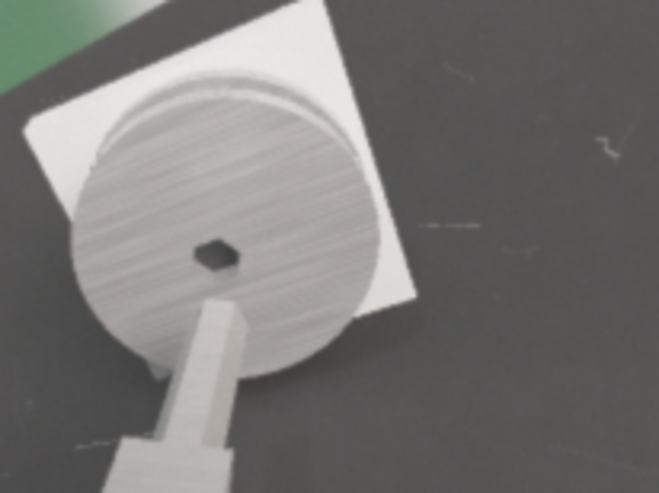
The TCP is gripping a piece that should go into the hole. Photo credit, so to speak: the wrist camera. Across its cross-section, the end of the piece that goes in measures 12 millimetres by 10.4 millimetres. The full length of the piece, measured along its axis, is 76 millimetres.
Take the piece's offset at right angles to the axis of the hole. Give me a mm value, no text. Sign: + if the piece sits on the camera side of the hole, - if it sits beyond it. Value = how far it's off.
1.3

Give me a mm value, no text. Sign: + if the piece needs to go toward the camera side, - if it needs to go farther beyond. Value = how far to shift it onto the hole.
-1.3

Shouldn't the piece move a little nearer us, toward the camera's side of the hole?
No

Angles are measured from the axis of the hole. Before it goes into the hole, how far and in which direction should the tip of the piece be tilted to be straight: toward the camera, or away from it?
2° toward the camera

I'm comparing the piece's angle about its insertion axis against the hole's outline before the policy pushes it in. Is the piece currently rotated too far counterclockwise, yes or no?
No.

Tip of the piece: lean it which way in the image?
Left

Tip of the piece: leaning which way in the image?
Right

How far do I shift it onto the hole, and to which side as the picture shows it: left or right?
1.5 mm to the left

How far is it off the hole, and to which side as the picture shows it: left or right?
1.5 mm to the right
